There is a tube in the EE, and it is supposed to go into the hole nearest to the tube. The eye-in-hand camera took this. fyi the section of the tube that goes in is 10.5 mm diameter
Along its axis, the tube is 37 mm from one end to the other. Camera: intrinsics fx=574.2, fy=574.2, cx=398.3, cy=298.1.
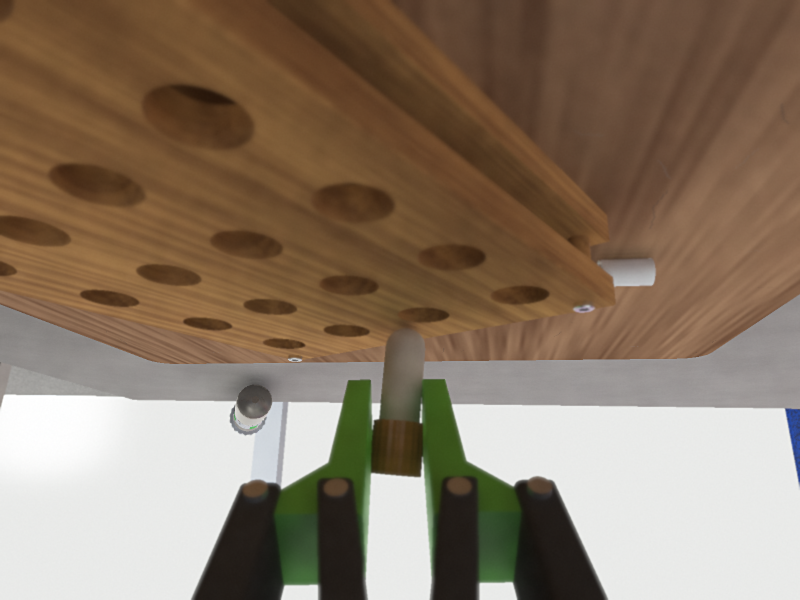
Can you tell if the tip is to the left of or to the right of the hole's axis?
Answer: Left

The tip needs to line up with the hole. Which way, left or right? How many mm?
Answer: Right, 4 mm

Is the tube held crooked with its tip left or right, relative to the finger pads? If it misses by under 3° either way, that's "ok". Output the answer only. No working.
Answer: Right

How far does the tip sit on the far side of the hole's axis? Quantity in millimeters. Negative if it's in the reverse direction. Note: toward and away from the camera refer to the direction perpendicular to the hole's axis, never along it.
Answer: 8

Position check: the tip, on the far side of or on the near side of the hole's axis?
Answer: Far side

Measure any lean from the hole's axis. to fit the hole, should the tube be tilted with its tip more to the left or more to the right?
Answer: left

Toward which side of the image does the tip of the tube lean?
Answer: Right

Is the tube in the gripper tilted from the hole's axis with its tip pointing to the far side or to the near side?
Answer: Near side

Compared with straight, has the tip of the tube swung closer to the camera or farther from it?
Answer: closer
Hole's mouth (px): (423, 315)
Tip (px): (407, 328)
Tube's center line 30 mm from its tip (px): (397, 444)
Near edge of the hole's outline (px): (423, 307)
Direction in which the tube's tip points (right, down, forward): [0.09, -0.96, 0.28]
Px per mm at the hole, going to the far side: 1.1
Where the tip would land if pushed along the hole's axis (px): (407, 324)
